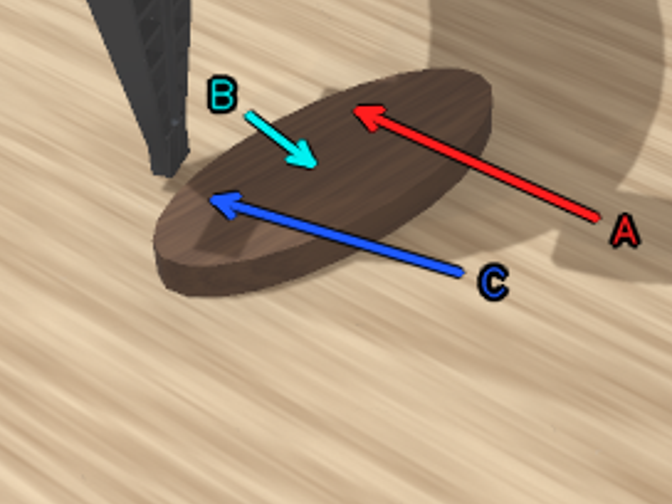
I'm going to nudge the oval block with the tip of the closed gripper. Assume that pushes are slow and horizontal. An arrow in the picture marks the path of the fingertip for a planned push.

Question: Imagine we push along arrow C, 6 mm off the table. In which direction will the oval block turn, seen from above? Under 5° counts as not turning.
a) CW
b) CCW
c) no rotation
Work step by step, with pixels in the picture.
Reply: The push goes from (459, 272) to (215, 200).
In the picture, it goes mostly left.
The center of mass is at (333, 175).
The push's line passes below the center of mass.
Pushing left, below the center of mass, turns it clockwise.
Answer: a
